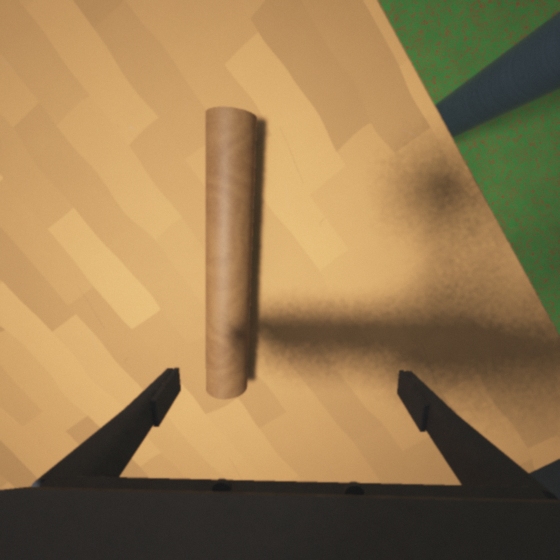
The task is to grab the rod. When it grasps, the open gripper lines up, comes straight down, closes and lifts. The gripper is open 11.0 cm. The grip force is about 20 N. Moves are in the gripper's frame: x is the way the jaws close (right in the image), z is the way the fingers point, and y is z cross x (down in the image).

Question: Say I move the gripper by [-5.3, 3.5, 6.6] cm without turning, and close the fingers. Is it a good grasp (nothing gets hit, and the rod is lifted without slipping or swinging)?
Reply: No.
